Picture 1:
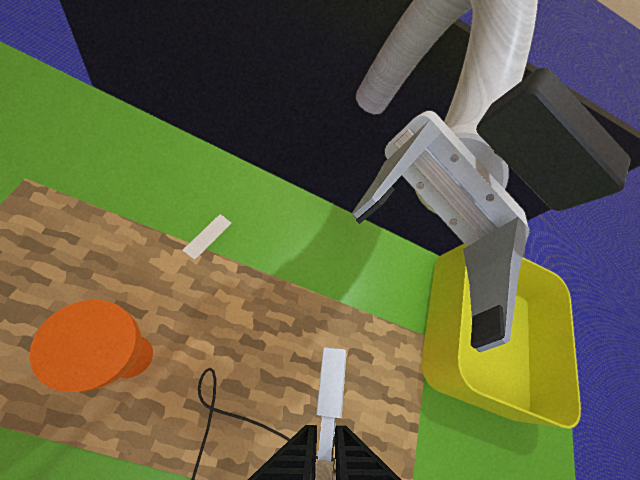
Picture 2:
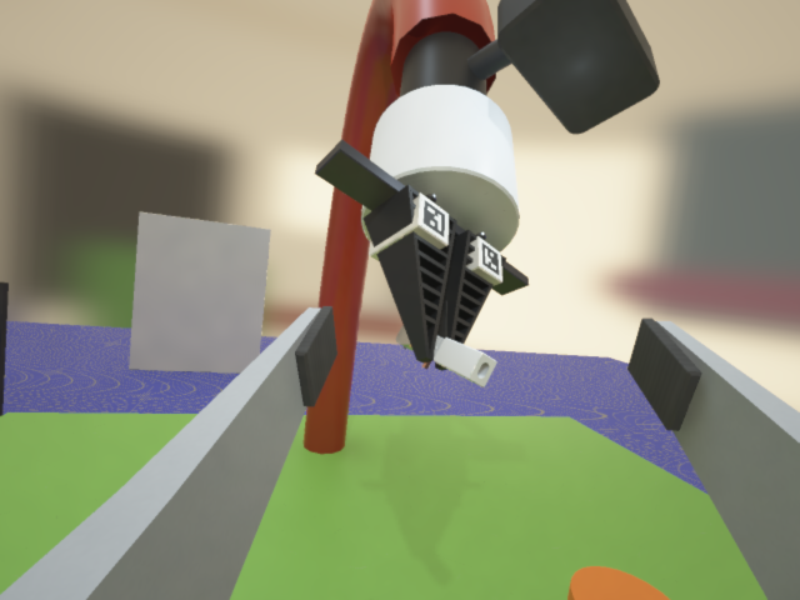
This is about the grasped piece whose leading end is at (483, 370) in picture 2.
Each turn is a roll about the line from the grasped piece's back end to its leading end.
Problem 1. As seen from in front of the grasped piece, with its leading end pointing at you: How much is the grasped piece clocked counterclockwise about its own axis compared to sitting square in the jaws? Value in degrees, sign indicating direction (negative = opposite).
-5.2

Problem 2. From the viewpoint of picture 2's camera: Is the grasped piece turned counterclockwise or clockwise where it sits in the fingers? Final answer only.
Clockwise

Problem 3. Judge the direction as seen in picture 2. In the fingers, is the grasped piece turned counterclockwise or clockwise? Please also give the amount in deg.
Clockwise, 5.2°
